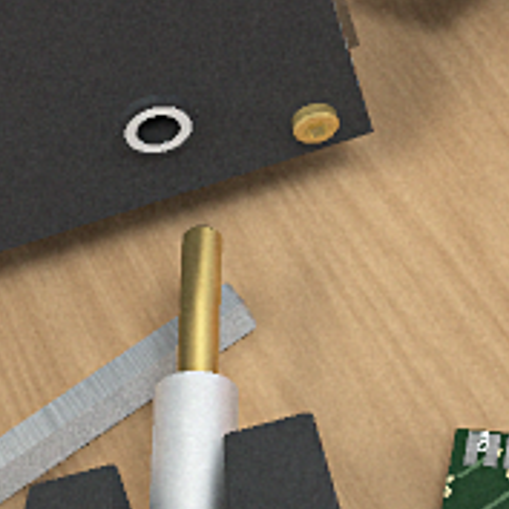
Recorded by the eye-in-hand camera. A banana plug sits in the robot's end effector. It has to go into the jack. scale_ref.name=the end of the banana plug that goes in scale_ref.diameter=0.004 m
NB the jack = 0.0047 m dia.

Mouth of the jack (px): [158, 130]
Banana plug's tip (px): [202, 233]
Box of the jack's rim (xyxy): [135, 114, 180, 145]
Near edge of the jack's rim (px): [155, 115]
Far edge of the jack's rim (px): [161, 144]
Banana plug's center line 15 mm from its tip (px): [197, 364]
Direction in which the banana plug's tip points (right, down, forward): [0.04, -0.86, 0.51]
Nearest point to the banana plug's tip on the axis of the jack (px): [179, 229]
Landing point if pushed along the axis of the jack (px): [180, 134]
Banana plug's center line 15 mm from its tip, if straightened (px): [229, 359]

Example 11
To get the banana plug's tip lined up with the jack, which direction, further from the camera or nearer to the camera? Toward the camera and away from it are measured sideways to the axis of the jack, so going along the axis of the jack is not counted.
Nearer

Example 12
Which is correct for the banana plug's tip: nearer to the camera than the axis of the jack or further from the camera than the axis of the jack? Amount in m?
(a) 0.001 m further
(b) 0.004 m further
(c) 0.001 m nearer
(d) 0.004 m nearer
a

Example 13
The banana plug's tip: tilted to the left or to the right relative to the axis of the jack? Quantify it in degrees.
12° right

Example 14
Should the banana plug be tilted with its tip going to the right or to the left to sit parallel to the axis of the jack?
Left
